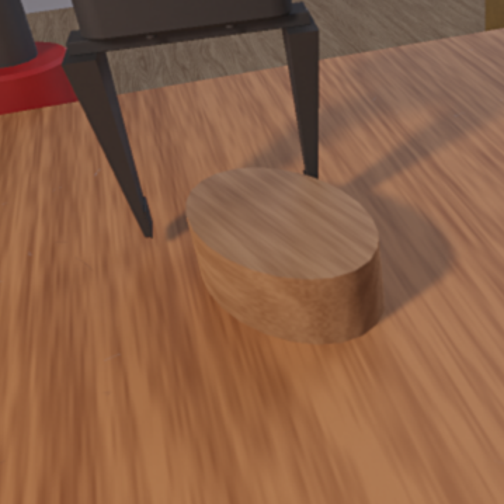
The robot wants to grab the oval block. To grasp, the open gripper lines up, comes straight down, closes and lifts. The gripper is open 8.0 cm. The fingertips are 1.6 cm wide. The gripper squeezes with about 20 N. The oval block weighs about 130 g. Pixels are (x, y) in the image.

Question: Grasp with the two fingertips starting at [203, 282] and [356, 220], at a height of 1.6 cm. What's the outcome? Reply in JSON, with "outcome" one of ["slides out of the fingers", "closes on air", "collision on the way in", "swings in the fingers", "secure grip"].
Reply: {"outcome": "secure grip"}
